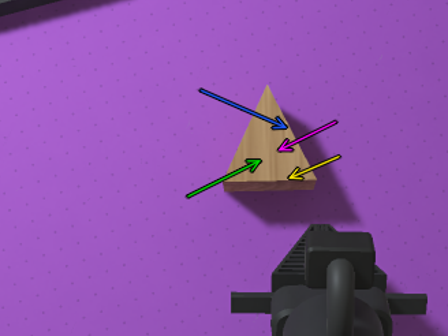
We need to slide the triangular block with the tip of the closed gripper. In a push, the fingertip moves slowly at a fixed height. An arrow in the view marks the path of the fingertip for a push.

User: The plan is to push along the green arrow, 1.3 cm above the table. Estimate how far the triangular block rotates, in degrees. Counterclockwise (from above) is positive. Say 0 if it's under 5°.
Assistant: 14
